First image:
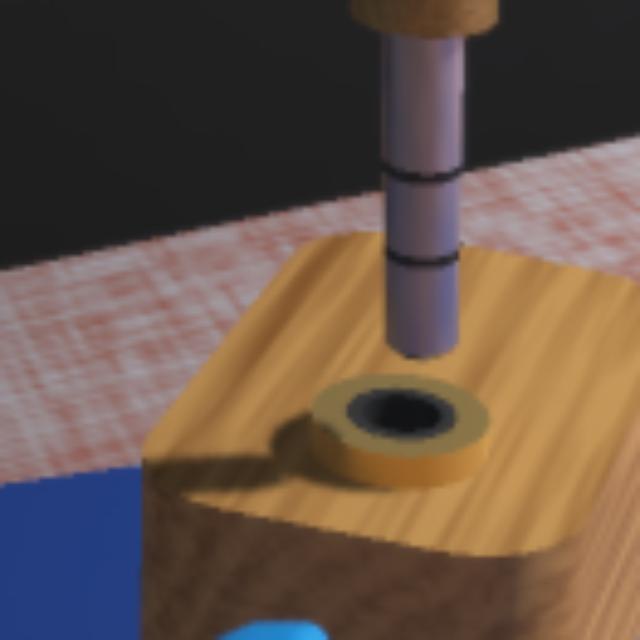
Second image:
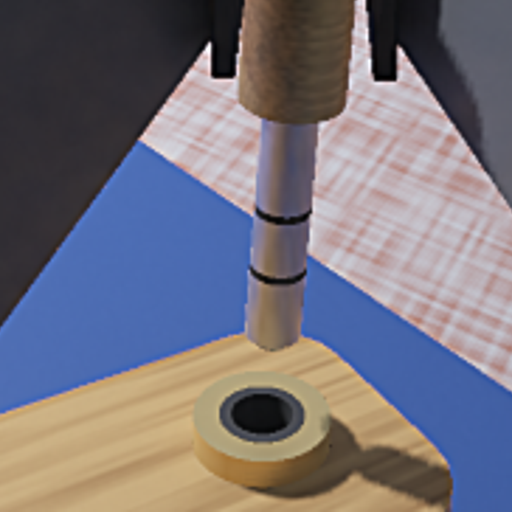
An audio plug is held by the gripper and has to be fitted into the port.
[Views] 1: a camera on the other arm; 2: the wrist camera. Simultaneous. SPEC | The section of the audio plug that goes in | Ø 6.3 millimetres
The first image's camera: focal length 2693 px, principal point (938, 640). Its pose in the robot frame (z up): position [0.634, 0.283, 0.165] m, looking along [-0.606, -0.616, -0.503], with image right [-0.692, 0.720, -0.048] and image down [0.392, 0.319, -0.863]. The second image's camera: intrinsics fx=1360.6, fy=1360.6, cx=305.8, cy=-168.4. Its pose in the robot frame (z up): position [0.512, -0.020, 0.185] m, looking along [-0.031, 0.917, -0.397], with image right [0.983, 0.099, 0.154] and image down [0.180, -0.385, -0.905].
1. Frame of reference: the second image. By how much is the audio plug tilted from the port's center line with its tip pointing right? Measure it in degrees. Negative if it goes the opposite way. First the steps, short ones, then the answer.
Tip at (272, 338)
30 mm back along its center line: (292, 98)
If it were straight, that would be at (282, 93)
The difference has a component of 9.9 px right
At about 9.28 px/mm, that's 9.9 / 9.28 = 1.1 mm
Its tail end leans asin(1.1 / 30) = 2° that way, so its tip points left
Answer: -2
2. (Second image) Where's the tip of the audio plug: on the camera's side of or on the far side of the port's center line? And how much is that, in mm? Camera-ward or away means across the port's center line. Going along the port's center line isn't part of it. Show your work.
The second image: tip at (272, 338), port at (262, 413)
The first image: tip at (421, 349), port at (401, 413)
Let g be the gap along the axis, d the offset away from the second image's camera, and s the offset to the right in the second image
s ≈ 0.8 mm
In the second image it looks 7.9 mm out along the axis: 0.8 g + 0.6 d = 7.9
In the first image it looks 5.6 mm out along the axis: 0.88 g - 0.34 d - 0.32 s = 5.6
Solving: g = 7.7 mm, d = 2.8 mm
Answer: far side, 2.8 mm
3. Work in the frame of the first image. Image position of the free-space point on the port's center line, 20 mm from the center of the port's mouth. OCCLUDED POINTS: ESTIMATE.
(414, 204)
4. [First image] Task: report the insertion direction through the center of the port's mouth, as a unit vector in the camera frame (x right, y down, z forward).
[-0.16, 0.84, 0.52]
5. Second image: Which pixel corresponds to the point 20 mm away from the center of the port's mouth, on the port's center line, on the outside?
(268, 254)
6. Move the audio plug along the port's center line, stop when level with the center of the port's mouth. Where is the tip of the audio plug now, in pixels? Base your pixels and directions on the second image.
(269, 398)
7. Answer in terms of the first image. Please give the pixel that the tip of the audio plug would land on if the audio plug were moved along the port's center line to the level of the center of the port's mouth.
(416, 428)
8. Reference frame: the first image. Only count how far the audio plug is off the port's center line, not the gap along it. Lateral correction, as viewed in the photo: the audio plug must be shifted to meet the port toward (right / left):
Left
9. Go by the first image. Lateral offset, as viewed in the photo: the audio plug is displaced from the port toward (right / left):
Right
